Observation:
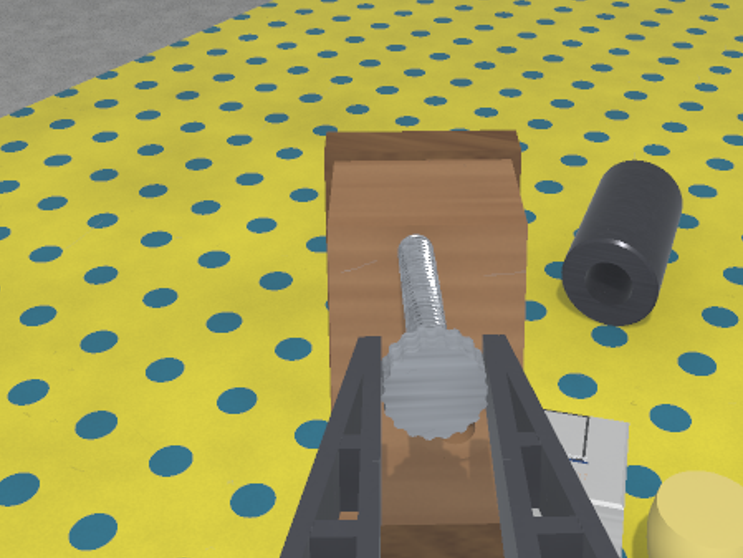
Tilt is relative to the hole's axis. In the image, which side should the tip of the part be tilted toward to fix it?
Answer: Right
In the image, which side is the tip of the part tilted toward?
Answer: Left
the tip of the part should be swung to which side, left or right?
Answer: right
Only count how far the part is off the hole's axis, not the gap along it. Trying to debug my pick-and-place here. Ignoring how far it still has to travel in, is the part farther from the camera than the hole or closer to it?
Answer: Closer
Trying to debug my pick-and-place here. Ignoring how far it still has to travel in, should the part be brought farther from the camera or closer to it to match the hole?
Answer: Farther
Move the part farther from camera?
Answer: Yes
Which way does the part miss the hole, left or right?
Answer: left
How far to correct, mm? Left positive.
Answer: -4.6 mm
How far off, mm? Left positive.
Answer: 4.6 mm
